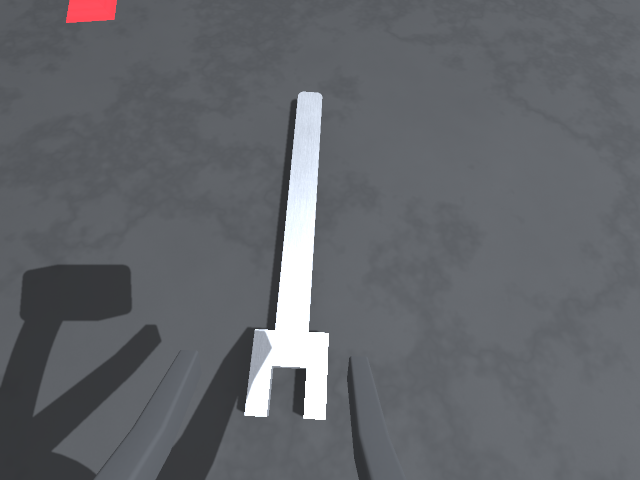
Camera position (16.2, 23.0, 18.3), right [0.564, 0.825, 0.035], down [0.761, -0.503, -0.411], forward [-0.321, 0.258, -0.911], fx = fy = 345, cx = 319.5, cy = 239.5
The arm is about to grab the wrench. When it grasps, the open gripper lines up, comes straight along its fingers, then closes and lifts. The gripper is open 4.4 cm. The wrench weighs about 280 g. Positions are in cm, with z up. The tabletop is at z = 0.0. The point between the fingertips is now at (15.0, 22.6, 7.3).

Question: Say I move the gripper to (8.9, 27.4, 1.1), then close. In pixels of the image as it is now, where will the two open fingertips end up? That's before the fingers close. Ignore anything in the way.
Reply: (260, 225) and (339, 228)

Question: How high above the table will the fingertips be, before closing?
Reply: 1.1 cm

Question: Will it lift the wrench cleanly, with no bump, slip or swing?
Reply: Yes.

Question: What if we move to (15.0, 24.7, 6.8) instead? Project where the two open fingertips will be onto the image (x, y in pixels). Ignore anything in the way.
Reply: (261, 327) and (395, 332)

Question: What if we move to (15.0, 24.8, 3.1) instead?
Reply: (273, 341) and (377, 345)

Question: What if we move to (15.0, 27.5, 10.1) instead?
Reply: (341, 243) and (508, 250)

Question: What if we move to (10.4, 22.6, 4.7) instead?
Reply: (167, 271) and (275, 275)

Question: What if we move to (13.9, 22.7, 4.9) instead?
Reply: (206, 343) and (325, 348)

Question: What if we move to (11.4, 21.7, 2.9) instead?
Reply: (173, 313) and (273, 317)

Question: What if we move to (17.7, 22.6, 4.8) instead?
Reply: (258, 441) and (387, 445)

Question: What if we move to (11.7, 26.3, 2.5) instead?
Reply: (267, 266) and (358, 270)
